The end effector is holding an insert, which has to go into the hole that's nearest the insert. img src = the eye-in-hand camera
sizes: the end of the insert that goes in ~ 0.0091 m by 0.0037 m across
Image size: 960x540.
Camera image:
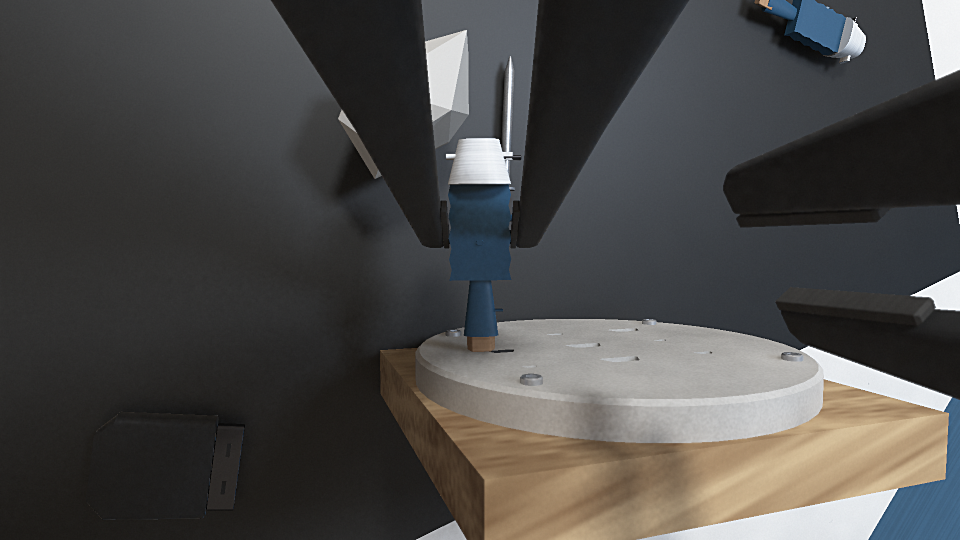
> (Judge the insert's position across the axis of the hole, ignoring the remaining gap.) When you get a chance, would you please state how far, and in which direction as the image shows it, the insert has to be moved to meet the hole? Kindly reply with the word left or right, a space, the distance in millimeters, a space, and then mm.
right 6.9 mm

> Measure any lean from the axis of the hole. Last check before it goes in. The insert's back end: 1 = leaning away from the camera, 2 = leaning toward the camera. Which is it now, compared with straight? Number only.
2

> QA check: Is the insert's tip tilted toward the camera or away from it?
The tip is tilted 3° away from the camera.

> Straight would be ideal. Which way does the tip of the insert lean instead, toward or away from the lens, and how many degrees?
Away from the lens, 3°
